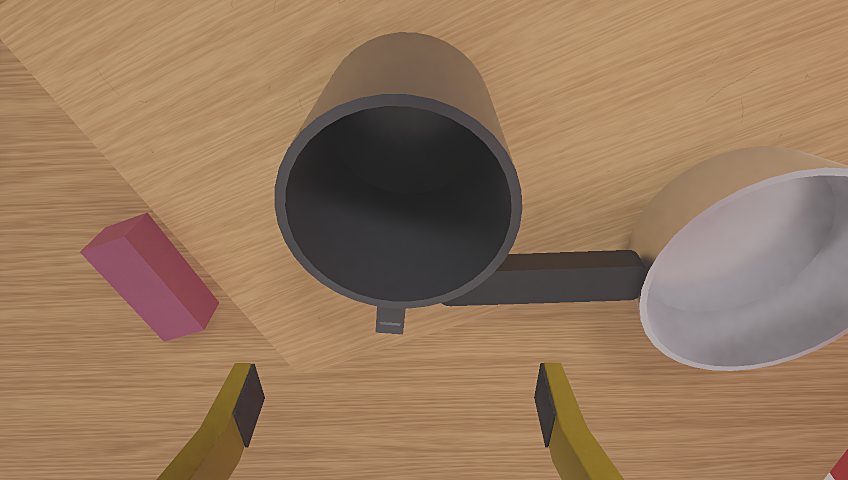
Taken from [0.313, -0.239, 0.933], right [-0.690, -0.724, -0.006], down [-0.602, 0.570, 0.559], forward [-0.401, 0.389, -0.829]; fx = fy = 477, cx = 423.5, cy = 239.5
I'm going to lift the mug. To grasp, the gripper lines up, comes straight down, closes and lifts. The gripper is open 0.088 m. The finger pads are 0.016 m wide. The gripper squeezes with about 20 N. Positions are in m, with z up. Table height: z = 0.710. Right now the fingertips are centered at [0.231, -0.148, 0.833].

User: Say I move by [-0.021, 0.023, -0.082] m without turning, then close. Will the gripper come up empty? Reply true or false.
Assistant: false

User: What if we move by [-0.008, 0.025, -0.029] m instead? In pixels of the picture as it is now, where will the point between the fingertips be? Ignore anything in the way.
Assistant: [371, 360]

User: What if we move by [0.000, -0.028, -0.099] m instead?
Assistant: [450, 183]

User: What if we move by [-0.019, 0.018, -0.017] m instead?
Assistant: [401, 390]

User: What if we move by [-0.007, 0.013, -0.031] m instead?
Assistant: [391, 339]

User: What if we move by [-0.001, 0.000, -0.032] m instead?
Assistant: [404, 313]

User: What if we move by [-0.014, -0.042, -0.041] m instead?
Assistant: [511, 258]

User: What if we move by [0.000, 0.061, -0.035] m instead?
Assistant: [302, 378]
